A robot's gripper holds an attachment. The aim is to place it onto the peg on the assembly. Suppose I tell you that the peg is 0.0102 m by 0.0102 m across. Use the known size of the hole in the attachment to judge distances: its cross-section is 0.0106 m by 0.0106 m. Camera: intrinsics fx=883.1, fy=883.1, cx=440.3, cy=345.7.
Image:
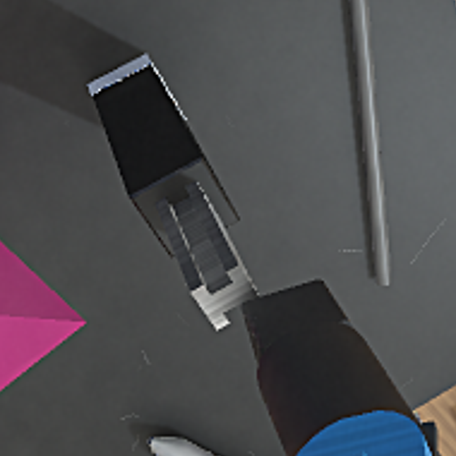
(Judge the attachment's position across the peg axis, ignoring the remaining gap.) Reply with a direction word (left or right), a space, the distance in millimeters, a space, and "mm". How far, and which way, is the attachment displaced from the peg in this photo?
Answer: right 8.3 mm
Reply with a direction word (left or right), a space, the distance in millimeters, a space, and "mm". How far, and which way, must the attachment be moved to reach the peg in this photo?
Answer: left 8.3 mm
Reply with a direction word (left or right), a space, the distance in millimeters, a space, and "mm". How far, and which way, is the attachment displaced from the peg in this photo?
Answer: right 8.3 mm
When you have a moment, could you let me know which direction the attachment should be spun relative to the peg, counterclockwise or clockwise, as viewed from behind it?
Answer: Counterclockwise
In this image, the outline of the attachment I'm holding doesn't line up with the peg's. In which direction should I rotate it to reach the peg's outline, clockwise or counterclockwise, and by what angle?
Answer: Counterclockwise, 15°.
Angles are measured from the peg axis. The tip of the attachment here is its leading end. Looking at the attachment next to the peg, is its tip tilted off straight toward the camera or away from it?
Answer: Its tip is tilted off away from the camera.
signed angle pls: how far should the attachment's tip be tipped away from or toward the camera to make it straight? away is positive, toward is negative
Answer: -6°
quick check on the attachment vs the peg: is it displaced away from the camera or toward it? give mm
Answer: away from the camera, 10.8 mm
